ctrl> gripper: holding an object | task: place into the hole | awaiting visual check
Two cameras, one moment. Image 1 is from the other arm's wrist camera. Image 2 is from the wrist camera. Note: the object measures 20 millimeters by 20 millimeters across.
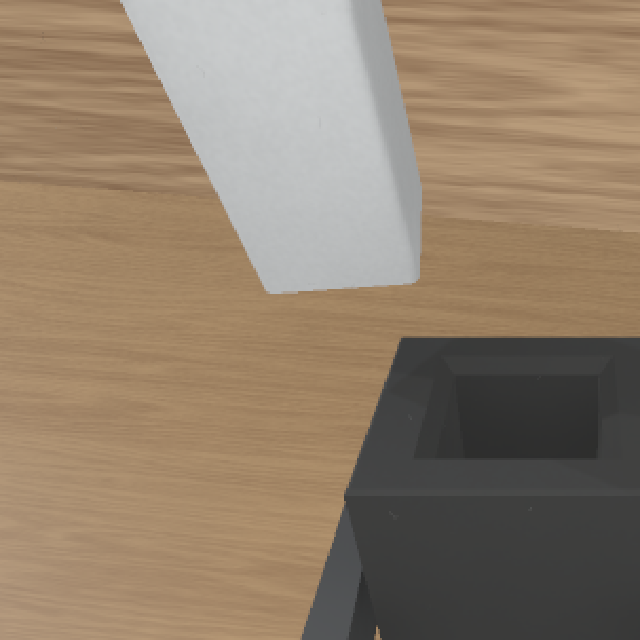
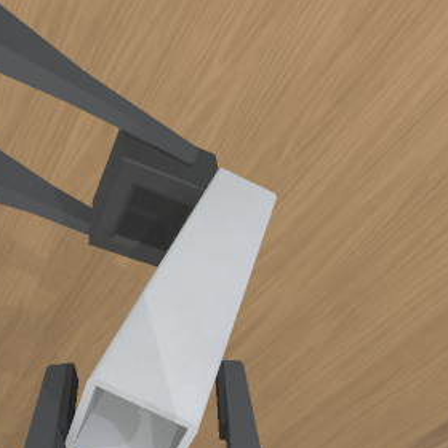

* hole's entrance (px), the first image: x=522, y=402
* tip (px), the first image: x=347, y=235
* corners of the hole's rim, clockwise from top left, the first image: x=453, y=362, x=599, y=362, x=604, y=449, x=432, y=449
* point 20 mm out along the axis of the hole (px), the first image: x=515, y=250
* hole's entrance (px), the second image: x=152, y=224
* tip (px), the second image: x=235, y=209
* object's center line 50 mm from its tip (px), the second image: x=199, y=285
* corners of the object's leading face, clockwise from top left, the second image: x=219, y=166, x=278, y=195, x=250, y=248, x=195, y=221
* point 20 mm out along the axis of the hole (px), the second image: x=154, y=258
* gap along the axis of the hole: 15 mm
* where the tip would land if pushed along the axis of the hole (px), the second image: x=230, y=185
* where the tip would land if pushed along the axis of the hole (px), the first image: x=366, y=335

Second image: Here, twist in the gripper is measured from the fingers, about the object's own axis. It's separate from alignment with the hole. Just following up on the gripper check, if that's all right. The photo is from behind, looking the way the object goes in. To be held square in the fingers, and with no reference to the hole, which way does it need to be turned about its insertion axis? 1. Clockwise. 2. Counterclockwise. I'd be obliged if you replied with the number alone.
2

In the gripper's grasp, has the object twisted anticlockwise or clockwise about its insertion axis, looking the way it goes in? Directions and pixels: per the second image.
Clockwise

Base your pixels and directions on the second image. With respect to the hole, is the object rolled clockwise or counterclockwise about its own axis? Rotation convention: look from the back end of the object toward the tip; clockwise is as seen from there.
counterclockwise

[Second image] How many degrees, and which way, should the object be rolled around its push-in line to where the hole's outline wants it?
5° clockwise.

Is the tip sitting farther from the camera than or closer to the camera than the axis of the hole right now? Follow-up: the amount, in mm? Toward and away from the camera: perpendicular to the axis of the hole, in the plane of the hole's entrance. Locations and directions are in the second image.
closer, 11 mm

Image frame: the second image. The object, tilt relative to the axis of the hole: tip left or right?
right

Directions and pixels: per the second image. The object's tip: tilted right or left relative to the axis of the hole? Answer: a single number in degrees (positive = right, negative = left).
16

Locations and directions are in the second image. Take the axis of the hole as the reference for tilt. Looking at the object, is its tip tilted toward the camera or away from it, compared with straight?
away

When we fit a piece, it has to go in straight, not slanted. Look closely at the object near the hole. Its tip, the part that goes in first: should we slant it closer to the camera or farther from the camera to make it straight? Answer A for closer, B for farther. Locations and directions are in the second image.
A

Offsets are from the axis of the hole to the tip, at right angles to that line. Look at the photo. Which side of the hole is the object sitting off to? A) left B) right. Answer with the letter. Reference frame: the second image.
B

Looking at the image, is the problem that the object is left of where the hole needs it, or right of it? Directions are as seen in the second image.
It's right of it.
